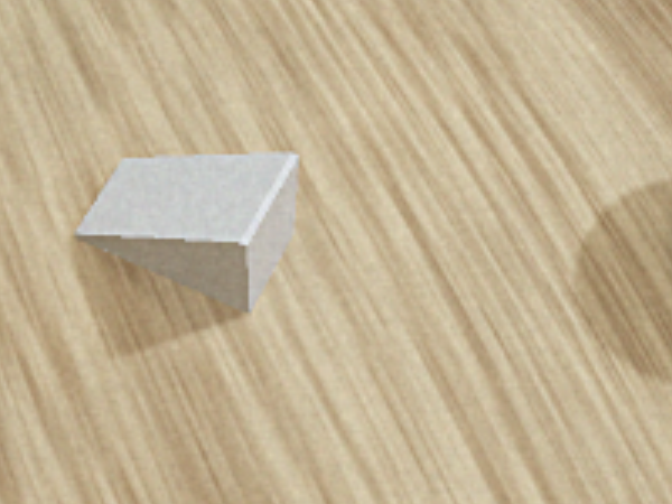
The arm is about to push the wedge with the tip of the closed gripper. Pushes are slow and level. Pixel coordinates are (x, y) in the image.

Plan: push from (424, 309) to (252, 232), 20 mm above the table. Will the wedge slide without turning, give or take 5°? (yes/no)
yes
